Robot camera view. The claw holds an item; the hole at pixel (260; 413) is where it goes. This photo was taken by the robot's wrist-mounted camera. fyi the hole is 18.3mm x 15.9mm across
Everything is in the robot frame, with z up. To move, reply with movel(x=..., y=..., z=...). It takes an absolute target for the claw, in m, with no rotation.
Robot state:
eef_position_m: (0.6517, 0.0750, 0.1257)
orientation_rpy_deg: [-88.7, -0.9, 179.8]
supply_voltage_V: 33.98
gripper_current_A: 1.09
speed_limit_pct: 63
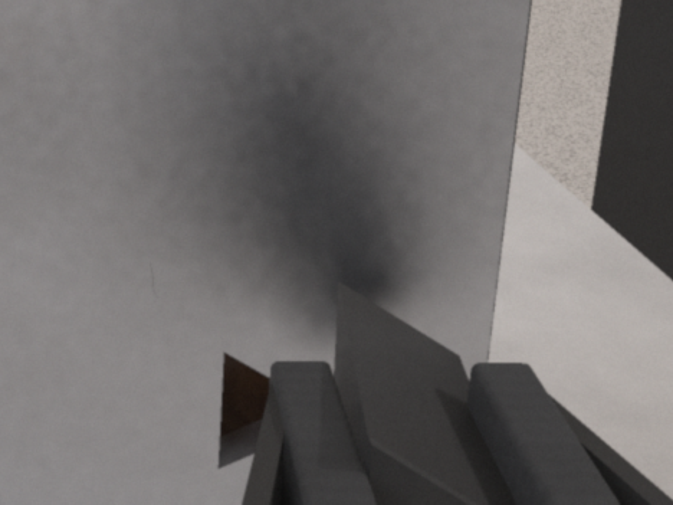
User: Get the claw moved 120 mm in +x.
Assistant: movel(x=0.7717, y=0.0750, z=0.1257)
